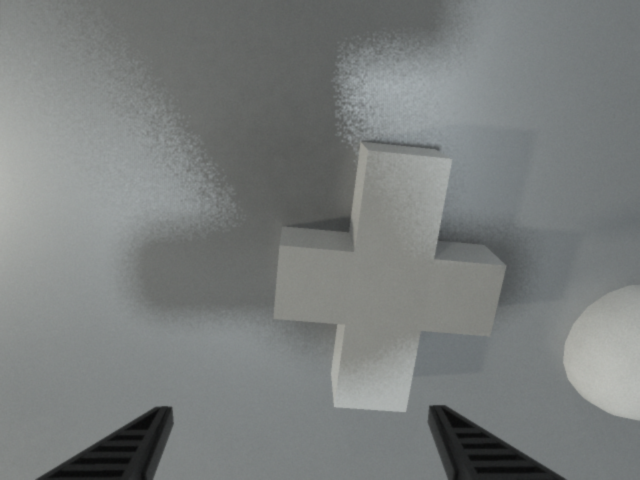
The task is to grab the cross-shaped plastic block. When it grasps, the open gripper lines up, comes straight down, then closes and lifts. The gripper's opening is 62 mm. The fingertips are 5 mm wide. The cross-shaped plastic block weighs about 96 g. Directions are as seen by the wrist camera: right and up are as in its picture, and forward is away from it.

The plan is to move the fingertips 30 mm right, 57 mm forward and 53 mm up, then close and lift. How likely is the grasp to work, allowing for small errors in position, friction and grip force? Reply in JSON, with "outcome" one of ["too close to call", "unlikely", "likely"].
{"outcome": "likely"}
